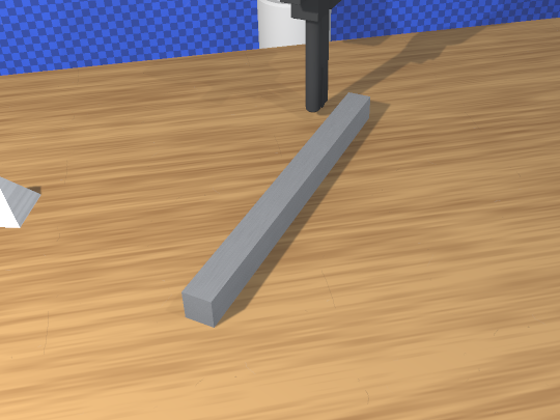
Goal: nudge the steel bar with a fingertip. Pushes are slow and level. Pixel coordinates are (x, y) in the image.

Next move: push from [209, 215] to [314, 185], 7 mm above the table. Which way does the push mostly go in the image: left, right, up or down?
right

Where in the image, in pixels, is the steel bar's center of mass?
[294, 187]

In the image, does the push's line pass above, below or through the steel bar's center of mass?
Through it

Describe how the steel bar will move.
It slides along with almost no turn.
